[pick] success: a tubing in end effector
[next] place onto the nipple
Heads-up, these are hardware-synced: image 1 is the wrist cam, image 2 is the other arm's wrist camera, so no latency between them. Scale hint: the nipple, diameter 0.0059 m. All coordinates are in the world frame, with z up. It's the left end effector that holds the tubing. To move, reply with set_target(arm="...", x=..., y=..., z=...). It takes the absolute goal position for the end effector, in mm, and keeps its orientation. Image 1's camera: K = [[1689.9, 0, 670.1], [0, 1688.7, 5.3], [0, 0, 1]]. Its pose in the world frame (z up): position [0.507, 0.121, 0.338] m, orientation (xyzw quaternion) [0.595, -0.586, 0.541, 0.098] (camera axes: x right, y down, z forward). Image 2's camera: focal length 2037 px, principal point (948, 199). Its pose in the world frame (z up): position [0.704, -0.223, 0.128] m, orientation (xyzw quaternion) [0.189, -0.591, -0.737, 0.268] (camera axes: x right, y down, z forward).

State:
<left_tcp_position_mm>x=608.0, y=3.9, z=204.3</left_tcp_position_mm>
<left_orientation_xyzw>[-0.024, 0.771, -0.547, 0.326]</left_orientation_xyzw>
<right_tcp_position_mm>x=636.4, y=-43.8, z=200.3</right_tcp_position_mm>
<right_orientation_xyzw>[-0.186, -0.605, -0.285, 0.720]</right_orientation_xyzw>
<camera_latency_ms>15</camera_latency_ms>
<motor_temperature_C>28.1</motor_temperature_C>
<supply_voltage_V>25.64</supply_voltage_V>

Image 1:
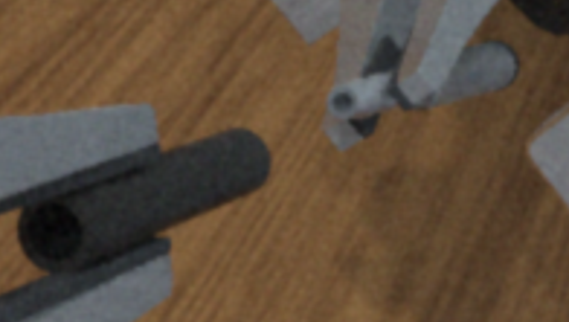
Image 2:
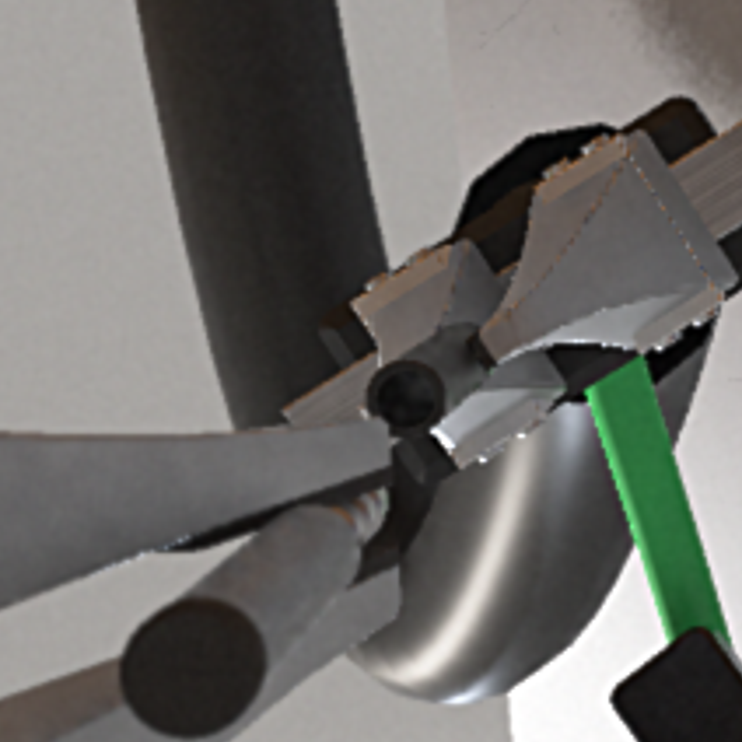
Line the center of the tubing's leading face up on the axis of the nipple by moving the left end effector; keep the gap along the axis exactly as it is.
set_target(arm="left", x=610.4, y=3.4, z=211.9)
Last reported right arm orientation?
[-0.186, -0.605, -0.285, 0.720]
